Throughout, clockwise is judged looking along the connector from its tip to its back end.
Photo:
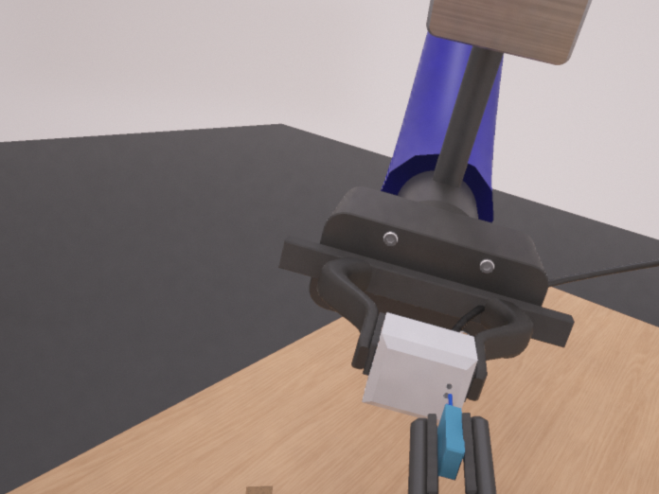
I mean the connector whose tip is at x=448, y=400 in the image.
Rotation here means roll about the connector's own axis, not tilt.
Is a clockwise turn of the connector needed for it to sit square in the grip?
yes
